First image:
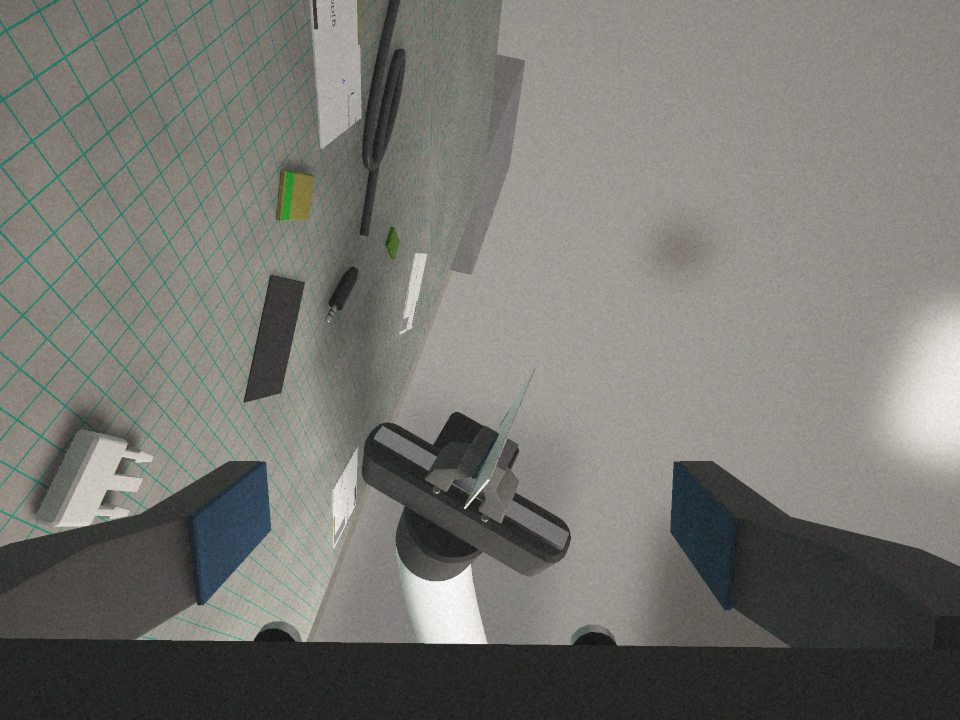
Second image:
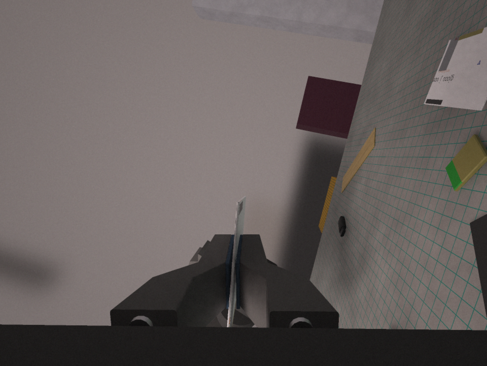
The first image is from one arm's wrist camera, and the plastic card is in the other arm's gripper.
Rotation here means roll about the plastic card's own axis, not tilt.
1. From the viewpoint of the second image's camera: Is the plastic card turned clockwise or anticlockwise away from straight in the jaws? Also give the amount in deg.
5° clockwise
